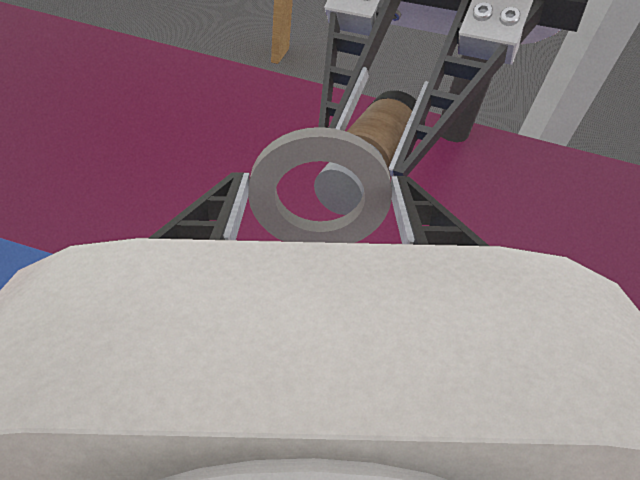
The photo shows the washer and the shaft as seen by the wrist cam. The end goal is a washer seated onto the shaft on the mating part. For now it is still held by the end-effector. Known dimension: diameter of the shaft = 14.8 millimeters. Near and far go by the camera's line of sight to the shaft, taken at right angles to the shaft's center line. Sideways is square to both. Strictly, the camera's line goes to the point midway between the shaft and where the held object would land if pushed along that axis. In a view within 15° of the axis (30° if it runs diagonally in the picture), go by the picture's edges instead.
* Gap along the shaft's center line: 10 mm
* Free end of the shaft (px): [337, 192]
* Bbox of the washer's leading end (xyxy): [250, 127, 390, 238]
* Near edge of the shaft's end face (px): [350, 177]
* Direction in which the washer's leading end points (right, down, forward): [0.01, -0.69, 0.73]
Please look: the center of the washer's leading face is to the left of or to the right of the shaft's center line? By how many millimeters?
Left, 4 mm
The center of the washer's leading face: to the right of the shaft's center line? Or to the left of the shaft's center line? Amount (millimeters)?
Left, 4 mm
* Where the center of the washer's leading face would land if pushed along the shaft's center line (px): [336, 169]
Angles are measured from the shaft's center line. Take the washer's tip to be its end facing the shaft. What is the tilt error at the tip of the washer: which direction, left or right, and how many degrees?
Left, 23°
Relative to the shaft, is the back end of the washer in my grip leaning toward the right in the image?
Yes
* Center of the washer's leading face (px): [320, 188]
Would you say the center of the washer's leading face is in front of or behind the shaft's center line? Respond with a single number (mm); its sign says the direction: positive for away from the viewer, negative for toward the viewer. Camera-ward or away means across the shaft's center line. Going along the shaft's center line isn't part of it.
-6
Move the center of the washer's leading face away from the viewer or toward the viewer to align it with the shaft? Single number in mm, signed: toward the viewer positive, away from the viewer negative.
-6
